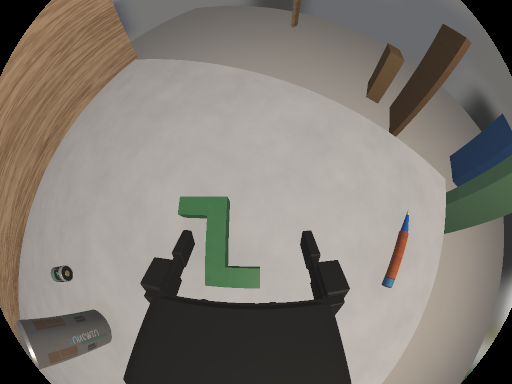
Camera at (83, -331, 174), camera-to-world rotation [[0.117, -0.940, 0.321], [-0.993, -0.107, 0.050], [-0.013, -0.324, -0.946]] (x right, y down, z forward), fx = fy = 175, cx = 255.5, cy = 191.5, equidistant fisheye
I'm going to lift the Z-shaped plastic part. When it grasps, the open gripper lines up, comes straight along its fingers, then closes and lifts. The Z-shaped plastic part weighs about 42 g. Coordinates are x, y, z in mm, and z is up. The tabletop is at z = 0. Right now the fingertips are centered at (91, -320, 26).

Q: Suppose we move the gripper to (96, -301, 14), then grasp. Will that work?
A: Yes

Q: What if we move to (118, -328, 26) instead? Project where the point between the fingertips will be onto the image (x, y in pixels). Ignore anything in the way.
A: (259, 209)
